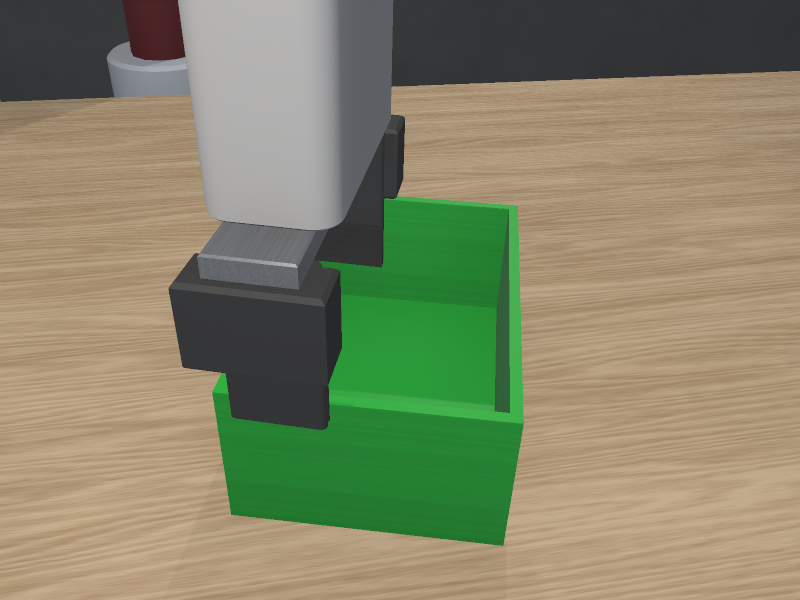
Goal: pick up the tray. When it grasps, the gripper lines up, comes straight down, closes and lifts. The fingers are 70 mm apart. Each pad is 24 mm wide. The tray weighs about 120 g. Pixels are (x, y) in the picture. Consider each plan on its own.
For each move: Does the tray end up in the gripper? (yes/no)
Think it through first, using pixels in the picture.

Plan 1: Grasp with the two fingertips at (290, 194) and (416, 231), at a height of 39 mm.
Way in: a finger hits the tray at (419, 198).
Answer: no

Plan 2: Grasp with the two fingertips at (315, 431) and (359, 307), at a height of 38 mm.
Way in: a finger hits the tray at (347, 397).
Answer: no
